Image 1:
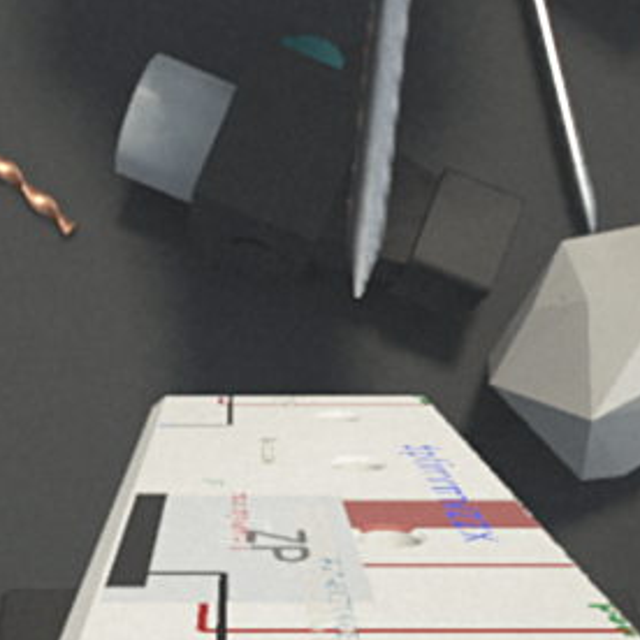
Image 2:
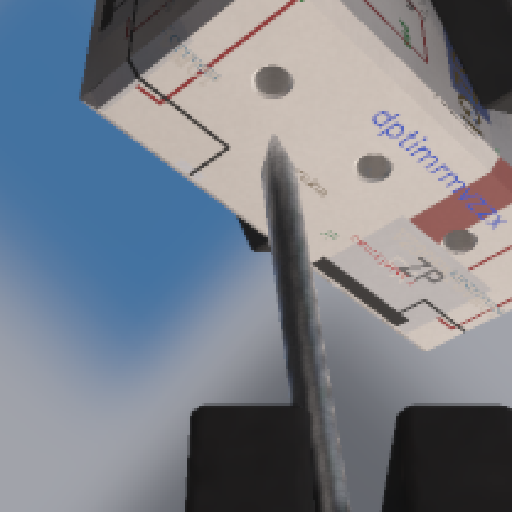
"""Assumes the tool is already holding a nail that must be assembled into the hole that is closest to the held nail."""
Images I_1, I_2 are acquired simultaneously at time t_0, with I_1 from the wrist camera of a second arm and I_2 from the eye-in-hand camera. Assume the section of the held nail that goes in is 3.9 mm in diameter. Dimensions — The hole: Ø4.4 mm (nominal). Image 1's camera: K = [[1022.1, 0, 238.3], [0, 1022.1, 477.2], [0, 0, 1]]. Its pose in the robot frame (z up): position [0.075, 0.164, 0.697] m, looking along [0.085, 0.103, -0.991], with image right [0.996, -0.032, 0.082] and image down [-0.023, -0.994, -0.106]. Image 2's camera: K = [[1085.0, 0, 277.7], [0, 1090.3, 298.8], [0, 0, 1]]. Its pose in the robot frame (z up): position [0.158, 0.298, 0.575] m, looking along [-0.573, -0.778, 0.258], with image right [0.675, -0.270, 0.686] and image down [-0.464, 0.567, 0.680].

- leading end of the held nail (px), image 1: (357,295)
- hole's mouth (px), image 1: (337,416)
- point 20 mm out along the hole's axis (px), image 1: (342,222)
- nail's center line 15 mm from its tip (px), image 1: (374,145)
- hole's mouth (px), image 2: (272,82)
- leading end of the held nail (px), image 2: (273,135)
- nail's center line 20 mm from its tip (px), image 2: (293,272)
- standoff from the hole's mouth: 12 mm
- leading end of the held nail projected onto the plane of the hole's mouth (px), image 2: (273,63)
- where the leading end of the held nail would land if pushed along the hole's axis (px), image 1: (354,412)
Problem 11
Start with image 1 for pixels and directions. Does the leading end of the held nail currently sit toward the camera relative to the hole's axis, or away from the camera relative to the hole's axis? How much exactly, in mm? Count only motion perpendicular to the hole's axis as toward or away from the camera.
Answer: away, 2 mm
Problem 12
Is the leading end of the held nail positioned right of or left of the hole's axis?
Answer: right
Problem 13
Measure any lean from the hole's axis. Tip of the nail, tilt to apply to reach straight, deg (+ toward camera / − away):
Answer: 3.6°
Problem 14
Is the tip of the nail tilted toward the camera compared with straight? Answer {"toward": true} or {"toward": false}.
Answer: {"toward": false}
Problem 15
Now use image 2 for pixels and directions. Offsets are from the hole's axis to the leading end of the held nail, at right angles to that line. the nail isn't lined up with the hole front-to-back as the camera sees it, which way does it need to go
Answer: back, away from the camera
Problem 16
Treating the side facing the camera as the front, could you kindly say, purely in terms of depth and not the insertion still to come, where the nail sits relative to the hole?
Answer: In front of it
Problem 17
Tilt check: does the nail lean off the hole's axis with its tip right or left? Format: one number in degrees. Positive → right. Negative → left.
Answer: -5.8
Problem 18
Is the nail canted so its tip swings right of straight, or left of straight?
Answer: Left
